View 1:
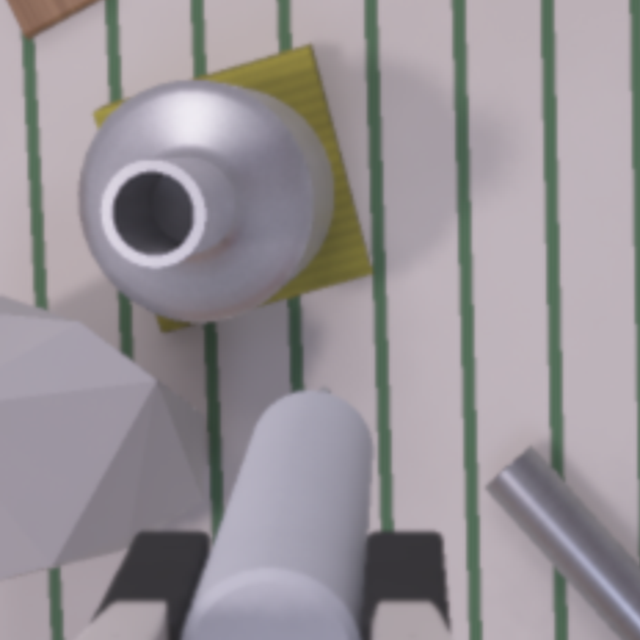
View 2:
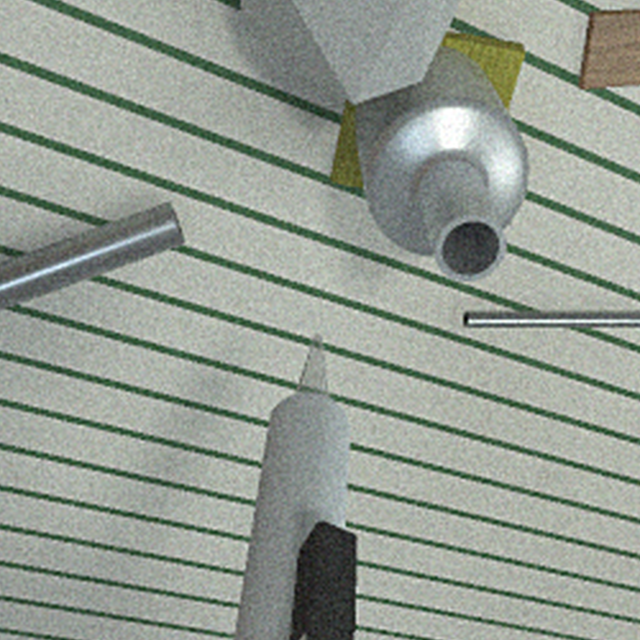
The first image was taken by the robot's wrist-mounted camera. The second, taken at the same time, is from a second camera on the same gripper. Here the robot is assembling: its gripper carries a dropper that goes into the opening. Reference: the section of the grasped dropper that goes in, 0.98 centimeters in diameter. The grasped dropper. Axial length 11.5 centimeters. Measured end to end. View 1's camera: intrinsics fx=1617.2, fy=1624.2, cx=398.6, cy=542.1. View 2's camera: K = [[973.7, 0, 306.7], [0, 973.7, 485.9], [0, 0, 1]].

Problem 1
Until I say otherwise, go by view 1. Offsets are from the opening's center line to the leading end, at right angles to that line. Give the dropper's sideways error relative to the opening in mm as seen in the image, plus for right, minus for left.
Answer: +30 mm

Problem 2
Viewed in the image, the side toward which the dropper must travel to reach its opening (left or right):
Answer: Left

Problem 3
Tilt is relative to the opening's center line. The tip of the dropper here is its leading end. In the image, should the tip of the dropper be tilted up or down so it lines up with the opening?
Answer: down

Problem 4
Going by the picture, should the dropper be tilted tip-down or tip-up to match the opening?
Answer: tip-down

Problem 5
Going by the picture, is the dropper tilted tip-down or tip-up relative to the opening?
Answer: tip-up

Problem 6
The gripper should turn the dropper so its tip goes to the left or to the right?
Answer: So the tip goes to the right.

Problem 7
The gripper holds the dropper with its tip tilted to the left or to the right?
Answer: The tip is tilted to the left.

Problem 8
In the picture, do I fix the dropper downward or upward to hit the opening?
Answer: Fix it upward in the picture.

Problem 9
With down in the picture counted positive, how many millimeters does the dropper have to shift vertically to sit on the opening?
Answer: -27 mm
